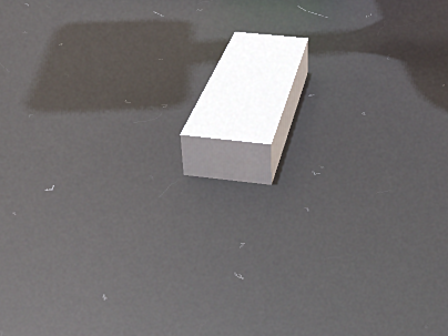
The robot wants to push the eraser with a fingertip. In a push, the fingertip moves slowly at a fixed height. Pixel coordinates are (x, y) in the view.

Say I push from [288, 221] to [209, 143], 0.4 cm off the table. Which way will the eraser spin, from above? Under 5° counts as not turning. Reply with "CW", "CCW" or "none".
CW
